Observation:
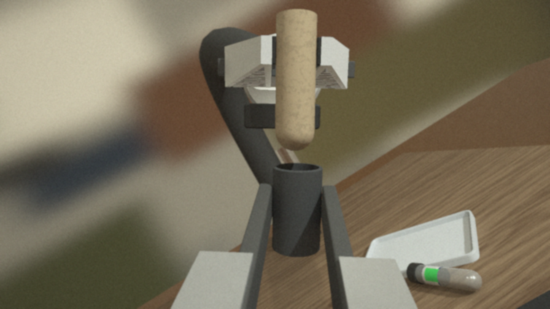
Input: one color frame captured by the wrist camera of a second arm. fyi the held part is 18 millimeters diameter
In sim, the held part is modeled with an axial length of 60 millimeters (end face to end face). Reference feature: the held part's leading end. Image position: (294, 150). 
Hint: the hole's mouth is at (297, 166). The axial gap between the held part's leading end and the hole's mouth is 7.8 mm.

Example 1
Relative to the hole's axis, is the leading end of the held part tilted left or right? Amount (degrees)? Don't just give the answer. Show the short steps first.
Leading end at (294, 150)
50 mm back along its center line: (296, 39)
If it were straight, that would be at (296, 38)
The difference has a component of 0.6 px left
At about 2.26 px/mm, that's 0.6 / 2.26 = 0.3 mm
Its tail end leans asin(0.3 / 50) = 0° that way
Answer: 0 deg

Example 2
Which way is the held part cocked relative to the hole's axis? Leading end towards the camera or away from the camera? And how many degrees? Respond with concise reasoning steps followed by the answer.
Leading end at (294, 150)
50 mm back along its center line: (296, 39)
If it were straight, that would be at (296, 38)
The difference has a component of 0.9 px away from the camera
At about 0.47 px/mm, that's 0.9 / 0.47 = 1.9 mm
Its tail end leans asin(1.9 / 50) = 2° that way, so its leading end points towards the camera
Answer: towards, 2 deg
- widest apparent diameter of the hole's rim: 43 px
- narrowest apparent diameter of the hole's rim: 8 px
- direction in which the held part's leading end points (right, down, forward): [-0.01, 0.99, 0.11]
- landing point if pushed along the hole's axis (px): (294, 167)
